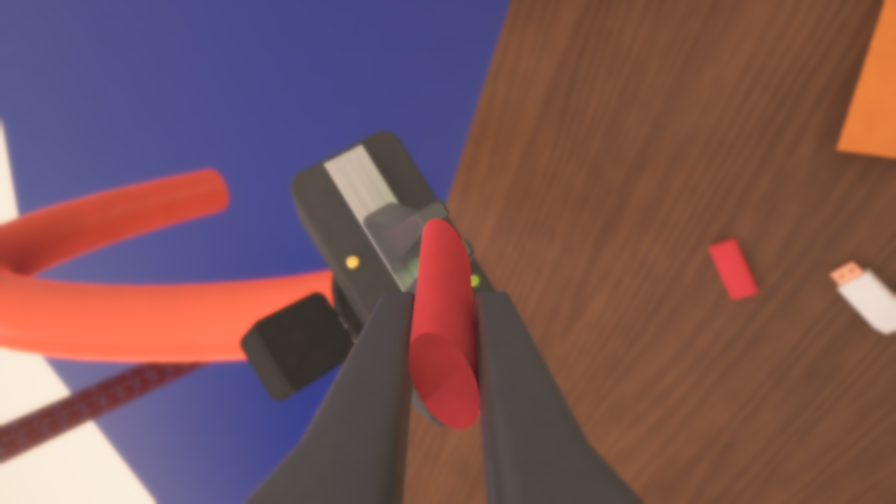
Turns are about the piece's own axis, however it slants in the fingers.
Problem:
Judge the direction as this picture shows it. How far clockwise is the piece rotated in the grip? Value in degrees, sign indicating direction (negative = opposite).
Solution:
-19
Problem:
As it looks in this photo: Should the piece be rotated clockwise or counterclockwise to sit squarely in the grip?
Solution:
Clockwise
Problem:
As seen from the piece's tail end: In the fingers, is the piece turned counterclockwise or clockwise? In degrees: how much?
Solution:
19 degrees counterclockwise
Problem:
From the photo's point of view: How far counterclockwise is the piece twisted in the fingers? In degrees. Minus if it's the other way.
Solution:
19
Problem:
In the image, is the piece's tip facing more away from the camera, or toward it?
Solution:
Away
